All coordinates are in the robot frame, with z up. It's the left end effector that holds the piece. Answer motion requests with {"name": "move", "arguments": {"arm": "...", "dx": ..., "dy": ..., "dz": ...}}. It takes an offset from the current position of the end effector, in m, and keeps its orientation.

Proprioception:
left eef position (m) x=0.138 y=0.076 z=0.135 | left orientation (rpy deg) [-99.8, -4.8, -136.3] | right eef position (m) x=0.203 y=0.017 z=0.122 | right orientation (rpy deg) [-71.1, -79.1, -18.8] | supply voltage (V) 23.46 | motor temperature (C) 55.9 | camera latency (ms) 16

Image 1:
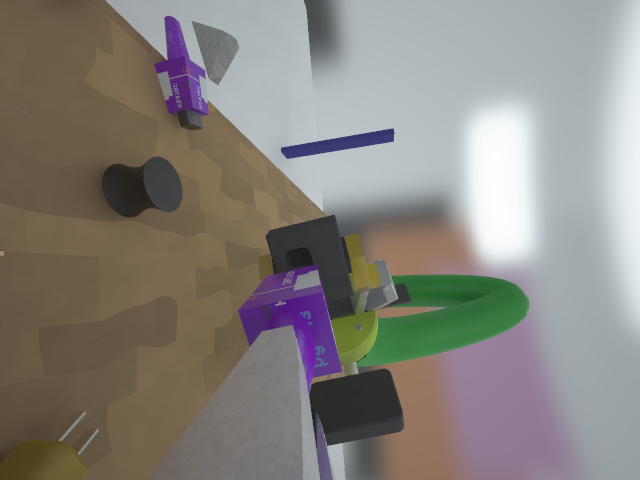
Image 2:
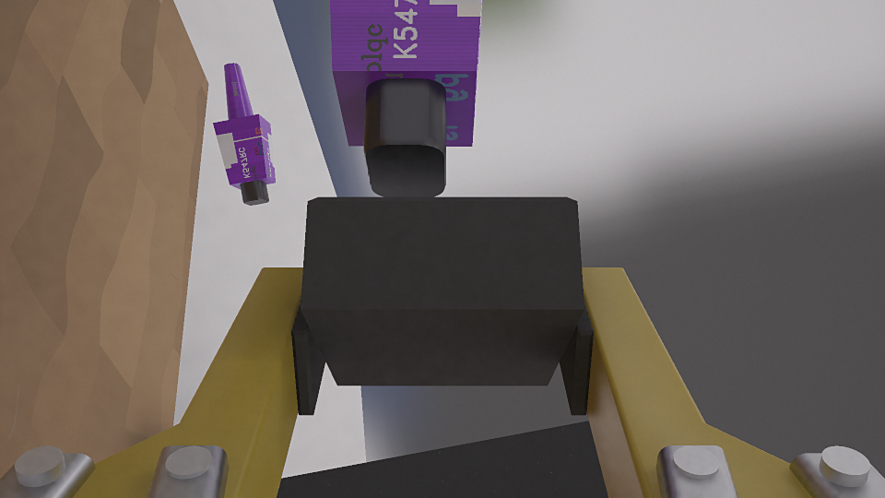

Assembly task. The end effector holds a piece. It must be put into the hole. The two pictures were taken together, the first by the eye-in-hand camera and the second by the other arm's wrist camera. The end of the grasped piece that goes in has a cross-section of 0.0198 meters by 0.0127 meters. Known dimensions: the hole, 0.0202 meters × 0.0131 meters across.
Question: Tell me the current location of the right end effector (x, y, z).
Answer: x=0.203 y=0.017 z=0.122
